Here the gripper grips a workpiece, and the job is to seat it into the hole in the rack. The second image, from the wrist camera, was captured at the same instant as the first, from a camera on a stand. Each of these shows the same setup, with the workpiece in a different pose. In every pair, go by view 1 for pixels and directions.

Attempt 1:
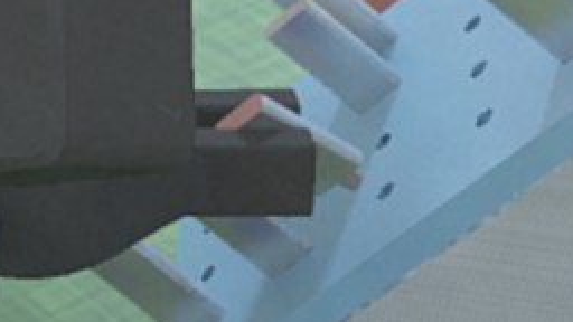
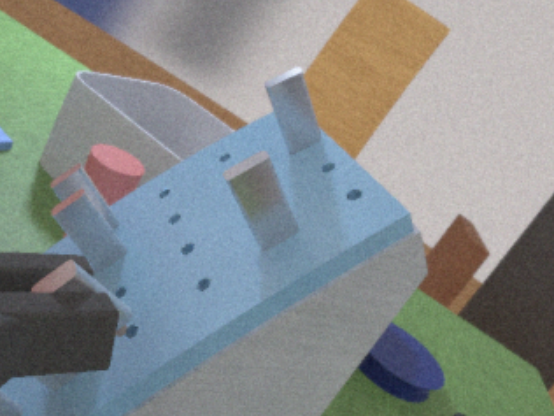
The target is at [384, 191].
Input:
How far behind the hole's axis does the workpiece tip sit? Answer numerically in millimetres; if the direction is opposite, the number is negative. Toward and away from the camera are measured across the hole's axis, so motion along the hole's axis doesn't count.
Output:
-6.8
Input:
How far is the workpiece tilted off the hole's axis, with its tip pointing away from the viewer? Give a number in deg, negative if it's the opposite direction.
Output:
+15.2
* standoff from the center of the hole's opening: 8.8 mm

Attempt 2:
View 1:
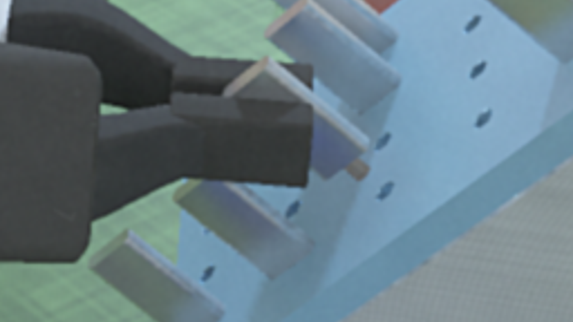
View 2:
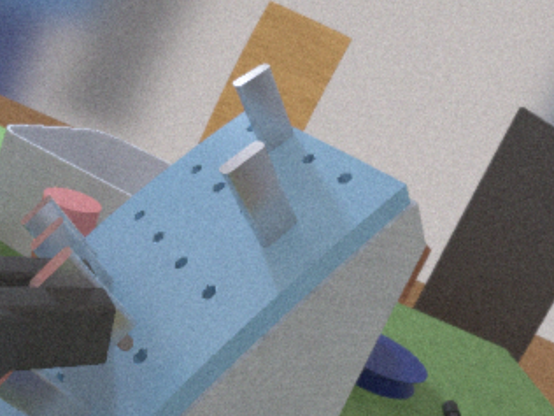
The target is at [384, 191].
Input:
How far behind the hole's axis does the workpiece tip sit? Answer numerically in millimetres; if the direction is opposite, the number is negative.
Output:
0.0
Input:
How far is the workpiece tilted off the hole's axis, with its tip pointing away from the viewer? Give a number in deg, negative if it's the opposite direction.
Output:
0.0
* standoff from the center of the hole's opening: 5.5 mm

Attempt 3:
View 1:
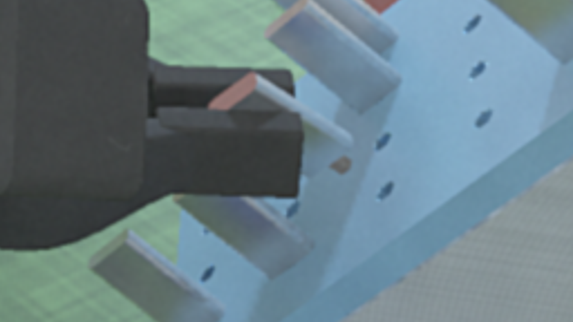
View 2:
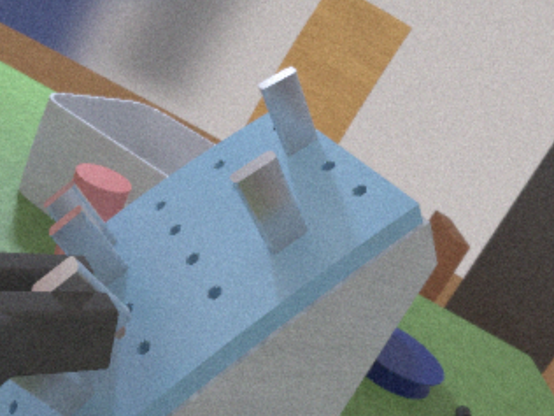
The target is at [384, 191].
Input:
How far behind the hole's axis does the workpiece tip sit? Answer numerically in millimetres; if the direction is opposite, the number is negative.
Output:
+0.5
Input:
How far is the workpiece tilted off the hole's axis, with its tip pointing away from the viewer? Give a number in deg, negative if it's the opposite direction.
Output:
+14.8
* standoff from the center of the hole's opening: 9.2 mm

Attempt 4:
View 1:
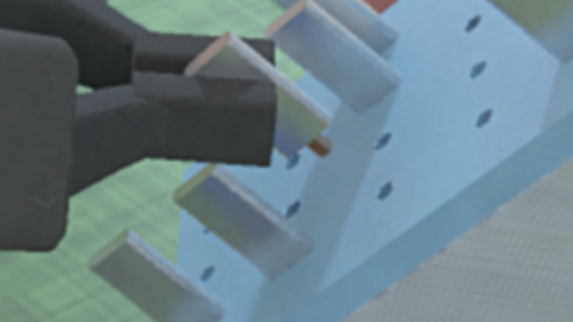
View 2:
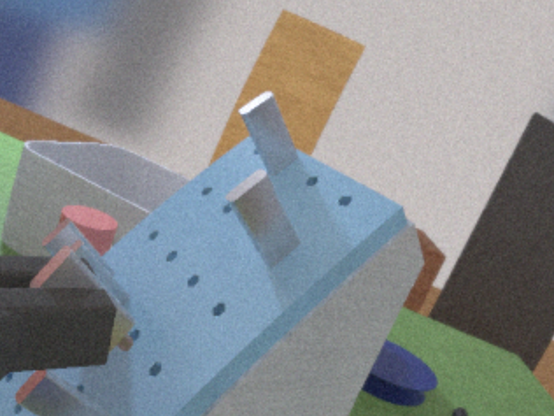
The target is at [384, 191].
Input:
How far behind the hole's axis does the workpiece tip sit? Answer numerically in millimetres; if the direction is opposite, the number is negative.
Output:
-4.0
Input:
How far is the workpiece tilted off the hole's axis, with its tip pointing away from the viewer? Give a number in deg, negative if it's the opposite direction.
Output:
+2.0
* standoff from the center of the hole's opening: 16.1 mm

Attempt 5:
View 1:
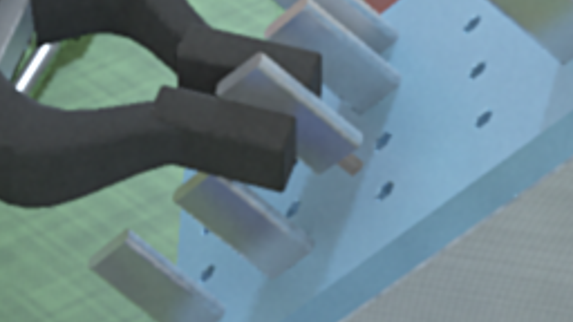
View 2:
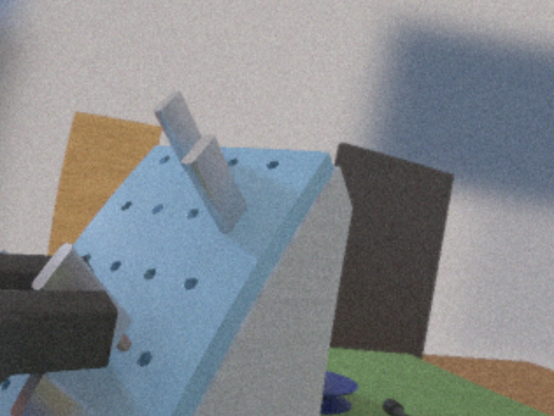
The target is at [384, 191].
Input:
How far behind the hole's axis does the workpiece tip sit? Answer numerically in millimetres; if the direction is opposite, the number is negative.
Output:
+1.4
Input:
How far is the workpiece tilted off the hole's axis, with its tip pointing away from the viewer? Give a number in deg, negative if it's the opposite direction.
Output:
+1.0
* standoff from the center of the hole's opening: 6.6 mm
